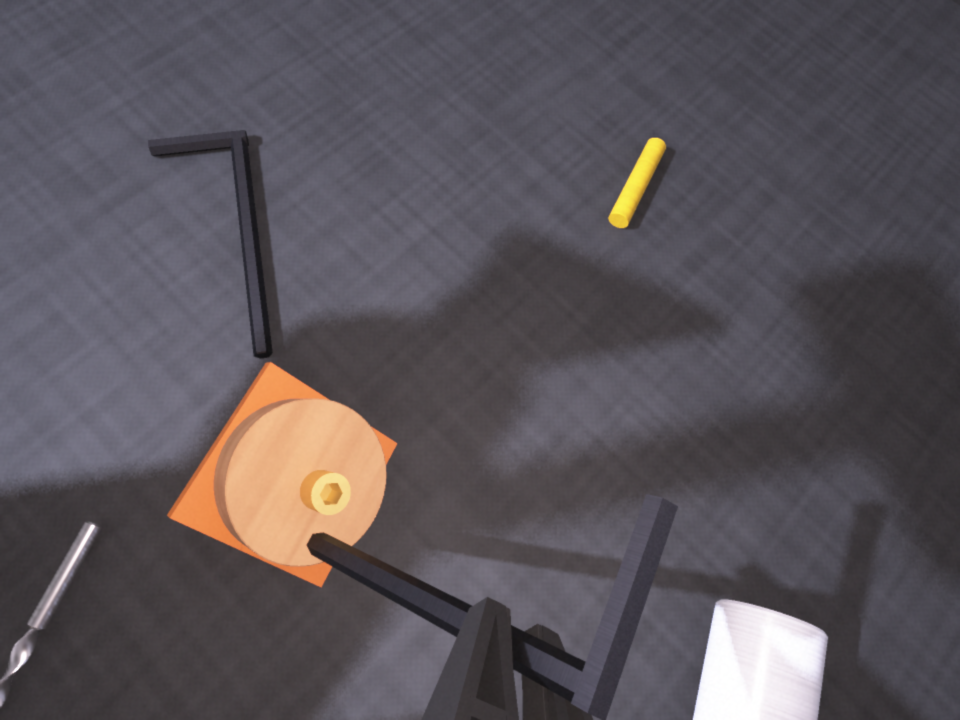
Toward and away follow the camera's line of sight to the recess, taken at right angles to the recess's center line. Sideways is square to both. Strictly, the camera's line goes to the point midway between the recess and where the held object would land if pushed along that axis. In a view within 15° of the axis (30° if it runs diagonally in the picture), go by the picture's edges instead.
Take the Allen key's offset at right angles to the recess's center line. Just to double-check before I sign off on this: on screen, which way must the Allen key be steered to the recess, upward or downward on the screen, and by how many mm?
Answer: Upward, 12.1 mm

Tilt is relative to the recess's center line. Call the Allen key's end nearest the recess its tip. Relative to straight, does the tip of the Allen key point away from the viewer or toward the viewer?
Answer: toward

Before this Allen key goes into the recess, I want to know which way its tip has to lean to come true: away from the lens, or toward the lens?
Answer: Away from the lens
